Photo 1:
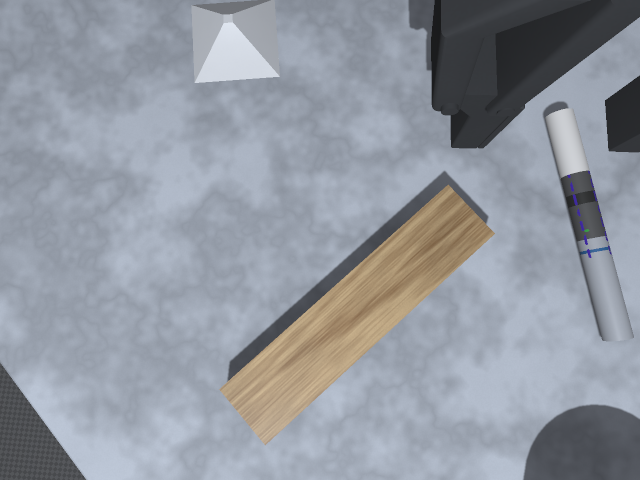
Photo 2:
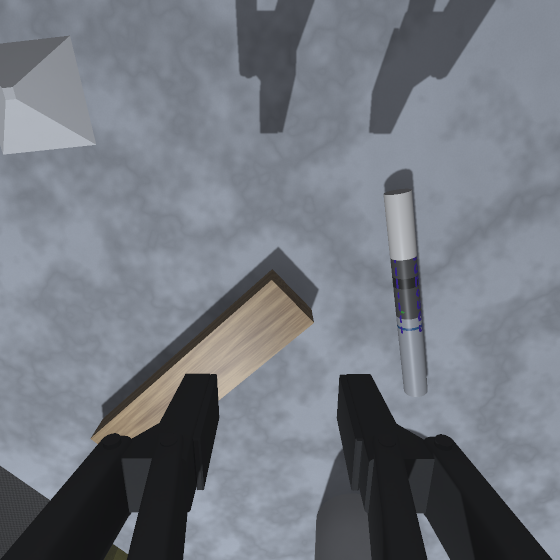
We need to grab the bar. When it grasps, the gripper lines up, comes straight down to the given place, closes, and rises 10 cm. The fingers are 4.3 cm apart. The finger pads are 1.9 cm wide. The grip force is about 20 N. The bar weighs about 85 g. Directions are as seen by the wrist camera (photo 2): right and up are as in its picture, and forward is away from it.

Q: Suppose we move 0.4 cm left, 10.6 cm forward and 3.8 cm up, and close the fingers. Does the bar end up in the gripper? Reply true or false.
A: false
